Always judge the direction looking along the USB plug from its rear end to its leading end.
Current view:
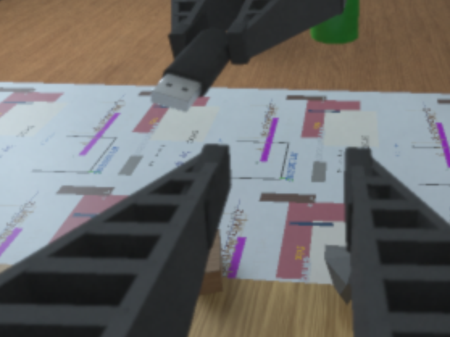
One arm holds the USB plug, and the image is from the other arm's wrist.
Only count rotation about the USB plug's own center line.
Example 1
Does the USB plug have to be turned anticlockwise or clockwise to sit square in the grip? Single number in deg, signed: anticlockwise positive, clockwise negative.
-19
